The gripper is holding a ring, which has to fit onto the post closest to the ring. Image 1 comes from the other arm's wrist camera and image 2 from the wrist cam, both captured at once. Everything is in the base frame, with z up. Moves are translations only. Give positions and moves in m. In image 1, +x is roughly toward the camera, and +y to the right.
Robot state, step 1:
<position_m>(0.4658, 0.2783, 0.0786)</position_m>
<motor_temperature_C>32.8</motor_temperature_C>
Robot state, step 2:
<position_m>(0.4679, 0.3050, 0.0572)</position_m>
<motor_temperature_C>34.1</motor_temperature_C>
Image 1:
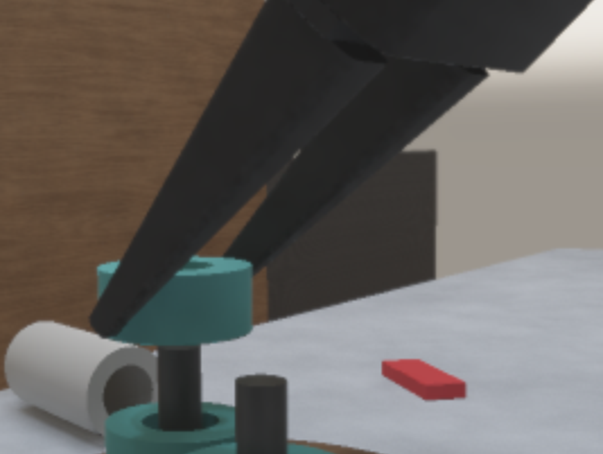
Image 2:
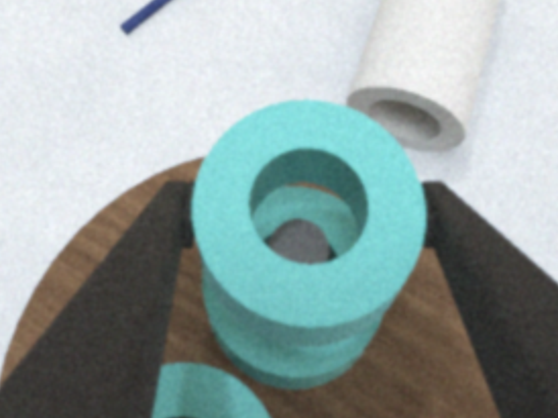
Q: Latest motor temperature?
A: 34.1 C
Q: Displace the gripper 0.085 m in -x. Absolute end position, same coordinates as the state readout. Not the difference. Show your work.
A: Now at (0.4679, 0.3050, 0.0572)
Move by (-0.0850, 0.0000, 0.0000)
x: 0.4679 - 0.0850 = 0.3829
y: 0.3050 + 0.0000 = 0.3050
z: 0.0572 + 0.0000 = 0.0572
Final answer: (0.3829, 0.3050, 0.0572)
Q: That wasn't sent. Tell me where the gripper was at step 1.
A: (0.4658, 0.2783, 0.0786)
